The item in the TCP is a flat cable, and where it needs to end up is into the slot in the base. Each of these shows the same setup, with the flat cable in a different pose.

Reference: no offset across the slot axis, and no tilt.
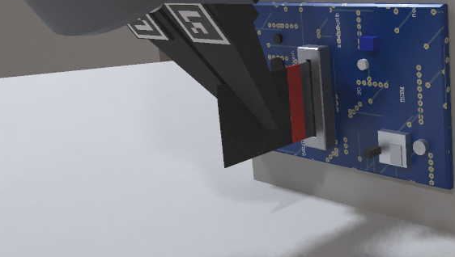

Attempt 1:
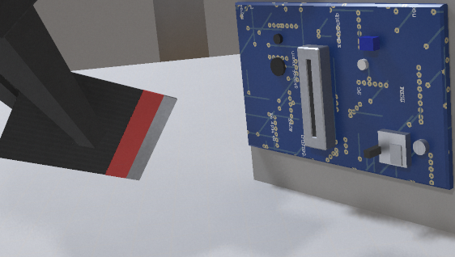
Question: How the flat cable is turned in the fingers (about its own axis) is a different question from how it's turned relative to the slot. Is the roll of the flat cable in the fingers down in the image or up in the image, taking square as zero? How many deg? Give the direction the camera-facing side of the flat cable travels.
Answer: down, 26°

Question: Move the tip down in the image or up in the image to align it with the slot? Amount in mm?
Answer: down, 1.9 mm

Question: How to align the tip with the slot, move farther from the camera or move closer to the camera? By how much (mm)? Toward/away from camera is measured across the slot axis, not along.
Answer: farther, 7.0 mm

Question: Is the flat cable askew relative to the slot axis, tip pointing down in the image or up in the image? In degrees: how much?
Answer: down, 25°

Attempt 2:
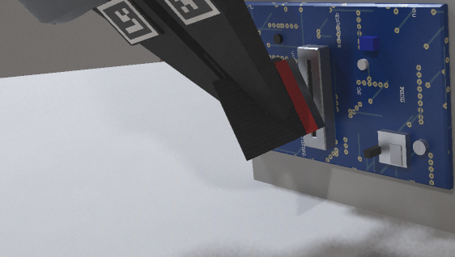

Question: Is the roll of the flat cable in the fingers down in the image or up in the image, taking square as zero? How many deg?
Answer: up, 13°

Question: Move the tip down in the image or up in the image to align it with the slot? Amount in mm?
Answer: down, 2.4 mm

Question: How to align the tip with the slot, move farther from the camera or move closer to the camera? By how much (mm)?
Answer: farther, 0.9 mm

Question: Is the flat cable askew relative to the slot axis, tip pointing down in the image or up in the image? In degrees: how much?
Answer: up, 2°
